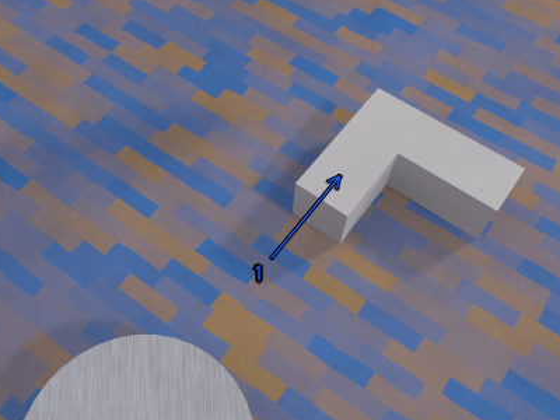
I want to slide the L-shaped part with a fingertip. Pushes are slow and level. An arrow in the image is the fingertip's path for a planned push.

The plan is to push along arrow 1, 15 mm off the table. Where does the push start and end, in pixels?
From (271, 258) to (339, 176)

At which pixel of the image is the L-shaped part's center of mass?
(397, 169)

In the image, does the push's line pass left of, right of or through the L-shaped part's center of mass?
Left of it

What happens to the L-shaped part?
It slides, and turns clockwise by about 15° (seen from above).
